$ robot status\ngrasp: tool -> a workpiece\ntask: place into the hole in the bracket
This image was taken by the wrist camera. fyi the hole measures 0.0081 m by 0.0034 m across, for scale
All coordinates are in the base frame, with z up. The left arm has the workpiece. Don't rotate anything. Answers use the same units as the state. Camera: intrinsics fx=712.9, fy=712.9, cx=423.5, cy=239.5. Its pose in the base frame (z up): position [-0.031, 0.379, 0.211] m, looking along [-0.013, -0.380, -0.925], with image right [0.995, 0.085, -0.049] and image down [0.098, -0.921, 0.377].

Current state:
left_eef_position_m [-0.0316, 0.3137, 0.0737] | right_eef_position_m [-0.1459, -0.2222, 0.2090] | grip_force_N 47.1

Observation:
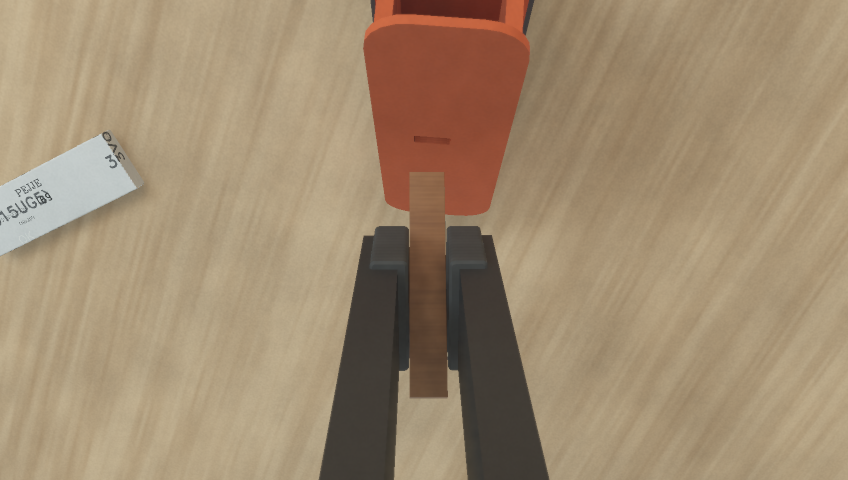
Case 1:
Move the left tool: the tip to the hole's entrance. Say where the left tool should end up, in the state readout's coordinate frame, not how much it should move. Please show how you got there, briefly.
Now at [-0.0316, 0.3137, 0.0737]
Move by [0.0004, 0.0067, -0.0046]
x: -0.0316 + 0.0004 = -0.0312
y: 0.3137 + 0.0067 = 0.3204
z: 0.0737 - 0.0046 = 0.0691
=> [-0.0312, 0.3204, 0.0691]
